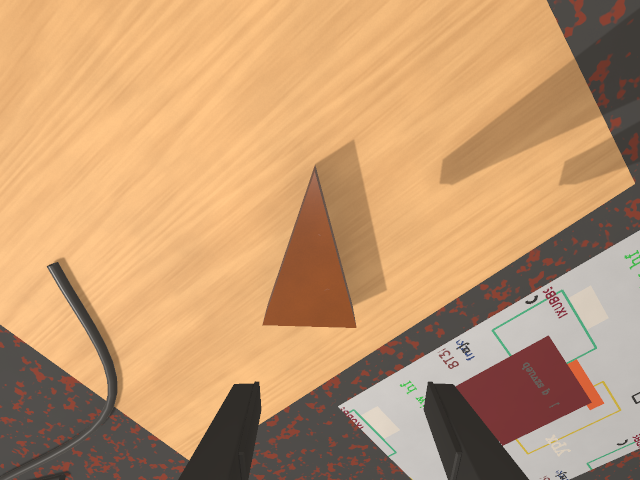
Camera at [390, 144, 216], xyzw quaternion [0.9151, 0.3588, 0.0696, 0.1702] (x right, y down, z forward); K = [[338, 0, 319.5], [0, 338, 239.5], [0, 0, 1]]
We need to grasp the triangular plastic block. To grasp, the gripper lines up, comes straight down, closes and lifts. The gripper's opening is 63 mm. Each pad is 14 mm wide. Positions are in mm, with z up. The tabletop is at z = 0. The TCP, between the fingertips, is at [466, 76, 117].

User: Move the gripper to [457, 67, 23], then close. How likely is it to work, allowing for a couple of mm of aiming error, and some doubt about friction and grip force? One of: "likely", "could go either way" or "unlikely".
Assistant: likely

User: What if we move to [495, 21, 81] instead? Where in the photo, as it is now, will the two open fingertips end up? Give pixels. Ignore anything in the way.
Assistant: [248, 427] and [363, 427]

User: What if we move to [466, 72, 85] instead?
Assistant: [265, 346] and [398, 346]

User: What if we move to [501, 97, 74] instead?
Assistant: [352, 340] and [475, 340]

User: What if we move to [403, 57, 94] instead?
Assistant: [121, 297] and [273, 298]
